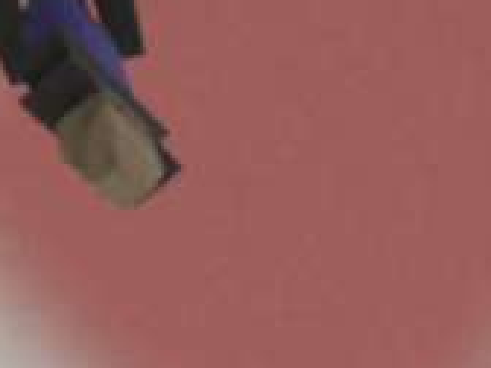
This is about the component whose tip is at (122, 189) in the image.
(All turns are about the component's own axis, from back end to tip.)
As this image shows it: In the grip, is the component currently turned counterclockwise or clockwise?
counterclockwise
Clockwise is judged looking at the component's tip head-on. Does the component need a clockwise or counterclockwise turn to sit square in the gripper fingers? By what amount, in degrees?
clockwise, 30°
